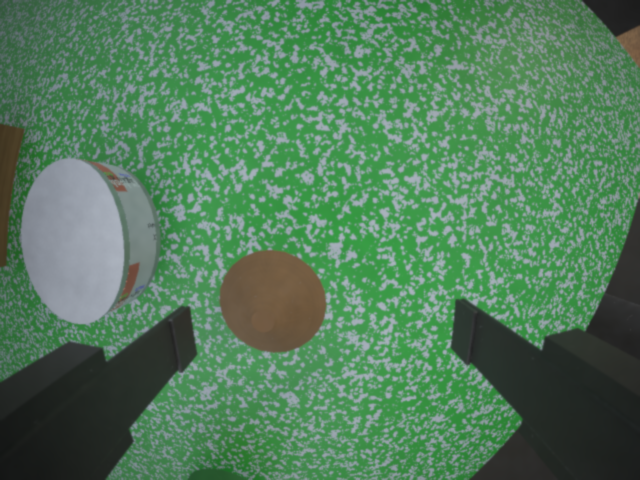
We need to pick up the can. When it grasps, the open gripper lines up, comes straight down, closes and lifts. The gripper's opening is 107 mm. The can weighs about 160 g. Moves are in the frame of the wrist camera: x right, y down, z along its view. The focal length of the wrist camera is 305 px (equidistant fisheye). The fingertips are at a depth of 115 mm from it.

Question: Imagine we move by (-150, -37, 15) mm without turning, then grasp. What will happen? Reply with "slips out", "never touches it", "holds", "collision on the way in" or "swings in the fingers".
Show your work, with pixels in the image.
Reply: Open fingertips: (16, 240) and (127, 235)
Their height above the table: 20 mm
Way in: a finger hits the can at (110, 214).
Answer: collision on the way in
